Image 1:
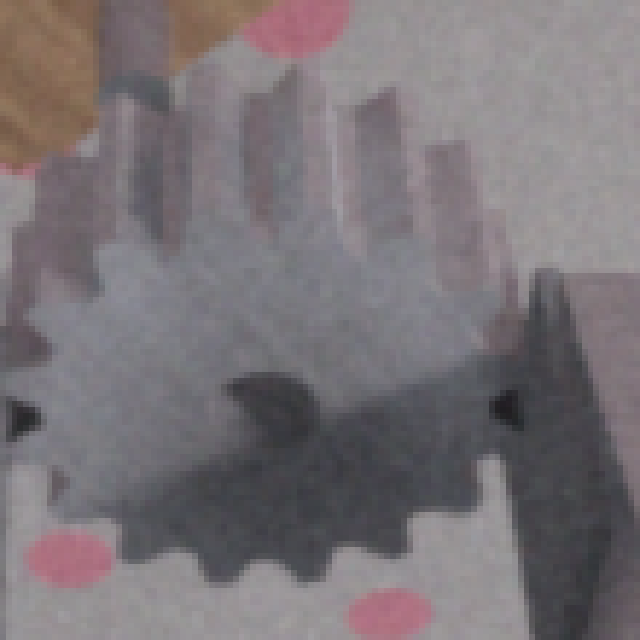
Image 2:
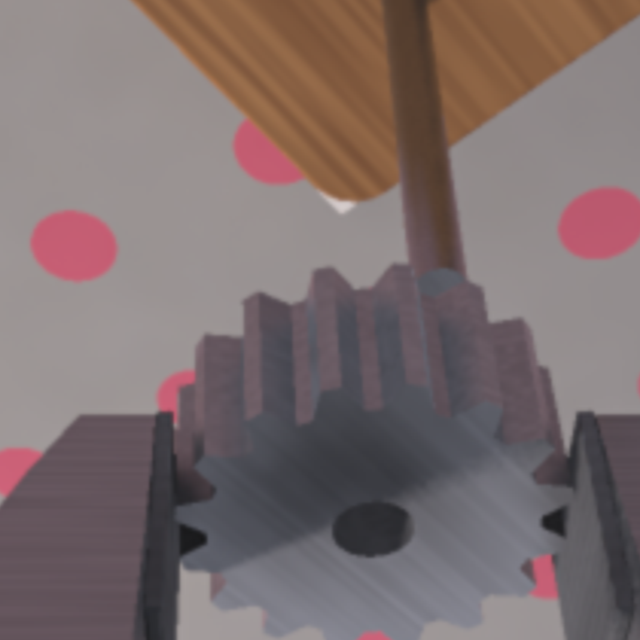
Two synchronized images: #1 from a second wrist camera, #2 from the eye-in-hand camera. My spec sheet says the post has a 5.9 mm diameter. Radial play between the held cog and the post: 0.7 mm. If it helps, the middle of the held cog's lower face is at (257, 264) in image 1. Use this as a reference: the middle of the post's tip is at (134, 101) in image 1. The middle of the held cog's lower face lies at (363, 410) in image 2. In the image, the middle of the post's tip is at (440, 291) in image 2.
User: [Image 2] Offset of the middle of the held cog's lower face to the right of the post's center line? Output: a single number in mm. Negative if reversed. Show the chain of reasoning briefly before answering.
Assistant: Leading end at (363, 410), post at (440, 291)
Gap along the axis ≈ 18.1 mm
Pushed straight on, it lands at (355, 289)
Its miss has a component of 84.2 px to the left
Scale that way ≈ 9.87 px/mm
Offset = 84.2 / 9.87 = 8.5 mm
Answer: -8.5
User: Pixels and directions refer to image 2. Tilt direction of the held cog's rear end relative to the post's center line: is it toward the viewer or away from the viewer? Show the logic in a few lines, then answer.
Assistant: If it were straight, the held cog would be seen about 42° from end-on
It's seen about 44° from end-on
Its rear end leans 44 - 42 = 2° away from the viewer, so its leading end points toward the viewer
Answer: Away
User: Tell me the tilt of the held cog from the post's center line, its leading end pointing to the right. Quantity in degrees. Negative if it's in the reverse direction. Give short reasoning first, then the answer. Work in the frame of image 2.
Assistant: Leading end at (363, 410)
10 mm back along its center line: (369, 488)
If it were straight, that would be at (367, 485)
The difference has a component of 1.6 px to the right
At about 11.18 px/mm, that's 1.6 / 11.18 = 0.1 mm
Its rear end leans asin(0.1 / 10) = 1° that way, so its leading end points to the left
Answer: -1
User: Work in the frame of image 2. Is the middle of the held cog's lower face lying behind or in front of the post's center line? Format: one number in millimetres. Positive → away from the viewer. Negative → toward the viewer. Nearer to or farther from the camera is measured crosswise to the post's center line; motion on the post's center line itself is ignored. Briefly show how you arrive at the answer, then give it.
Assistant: Image 2: leading end at (363, 410), post at (440, 291)
Image 1: leading end at (257, 264), post at (134, 101)
Let g be the gap along the axis, d the offset away from image 2's camera, and s the offset to the right in image 2
s ≈ -8.5 mm
In image 2 it looks 9.8 mm out along the axis: 0.62 g + 0.78 d + 0.03 s = 9.8
In image 1 it looks 11.4 mm out along the axis: 0.61 g - 0.78 d + 0.1 s = 11.4
Solving: g = 18.1 mm, d = -1.5 mm
Answer: -1.5
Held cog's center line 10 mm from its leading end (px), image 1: (262, 360)
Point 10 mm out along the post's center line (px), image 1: (135, 186)
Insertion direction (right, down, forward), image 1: [0.00, -0.74, 0.67]
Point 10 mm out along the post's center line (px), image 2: (448, 355)
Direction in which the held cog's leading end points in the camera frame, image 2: [-0.02, -0.76, 0.64]
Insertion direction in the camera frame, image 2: [0.00, -0.74, 0.67]
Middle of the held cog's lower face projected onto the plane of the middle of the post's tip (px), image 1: (247, 104)
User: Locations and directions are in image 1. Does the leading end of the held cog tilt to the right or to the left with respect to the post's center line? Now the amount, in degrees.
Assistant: Right, 1°
